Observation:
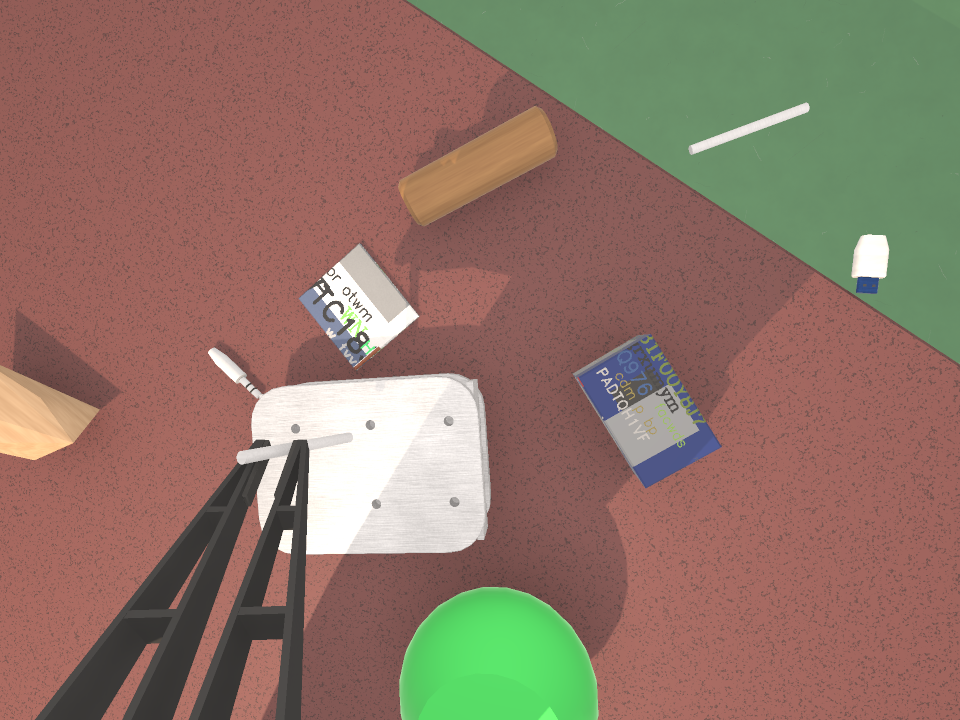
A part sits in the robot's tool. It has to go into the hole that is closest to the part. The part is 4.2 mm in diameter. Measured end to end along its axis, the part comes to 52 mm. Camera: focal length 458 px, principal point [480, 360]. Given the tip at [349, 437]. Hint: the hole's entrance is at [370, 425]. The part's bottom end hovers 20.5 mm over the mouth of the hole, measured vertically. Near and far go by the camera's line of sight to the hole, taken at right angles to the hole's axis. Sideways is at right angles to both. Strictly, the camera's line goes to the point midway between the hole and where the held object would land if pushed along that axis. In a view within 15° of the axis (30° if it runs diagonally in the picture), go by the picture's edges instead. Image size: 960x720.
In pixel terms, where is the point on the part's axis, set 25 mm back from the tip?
[304, 445]

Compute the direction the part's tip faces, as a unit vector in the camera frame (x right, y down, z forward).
[0.38, 0.03, 0.92]

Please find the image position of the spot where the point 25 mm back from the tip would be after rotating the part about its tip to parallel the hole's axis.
[320, 451]

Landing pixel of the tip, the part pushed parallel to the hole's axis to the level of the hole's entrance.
[367, 428]

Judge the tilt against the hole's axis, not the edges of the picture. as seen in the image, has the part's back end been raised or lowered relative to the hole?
it's been raised.

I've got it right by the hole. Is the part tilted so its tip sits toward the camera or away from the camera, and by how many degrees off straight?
Tip toward the camera, 12°

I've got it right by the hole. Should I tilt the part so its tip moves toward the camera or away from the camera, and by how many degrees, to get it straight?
Tip away from the camera, 12°

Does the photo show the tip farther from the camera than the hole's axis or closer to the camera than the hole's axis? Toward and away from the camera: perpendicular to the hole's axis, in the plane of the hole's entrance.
Farther

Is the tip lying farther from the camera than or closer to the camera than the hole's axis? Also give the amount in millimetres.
2.0 mm farther

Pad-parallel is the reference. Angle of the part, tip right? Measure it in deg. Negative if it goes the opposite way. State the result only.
27
